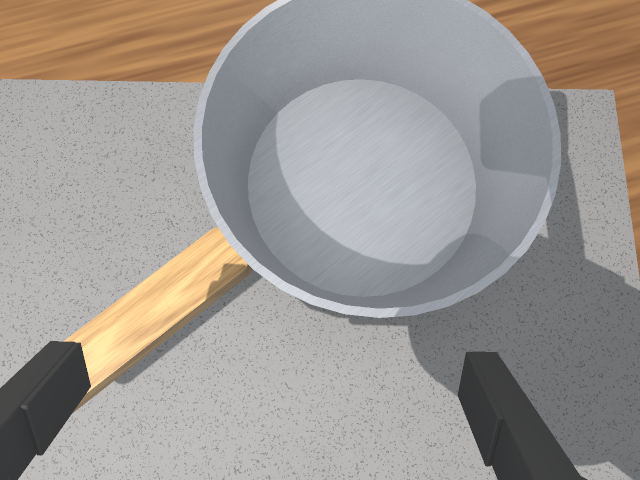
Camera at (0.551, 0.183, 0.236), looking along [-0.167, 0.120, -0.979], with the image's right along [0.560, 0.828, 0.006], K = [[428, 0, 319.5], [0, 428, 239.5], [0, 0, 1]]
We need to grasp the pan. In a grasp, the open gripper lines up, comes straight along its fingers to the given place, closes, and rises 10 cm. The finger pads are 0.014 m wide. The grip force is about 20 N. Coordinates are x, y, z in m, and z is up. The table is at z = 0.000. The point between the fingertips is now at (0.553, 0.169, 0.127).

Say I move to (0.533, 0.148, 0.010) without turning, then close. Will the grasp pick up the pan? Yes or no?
No

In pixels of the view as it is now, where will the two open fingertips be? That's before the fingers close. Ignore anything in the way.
(150, 337) and (329, 341)

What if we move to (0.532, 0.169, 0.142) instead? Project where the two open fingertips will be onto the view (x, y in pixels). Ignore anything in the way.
(6, 290) and (427, 300)
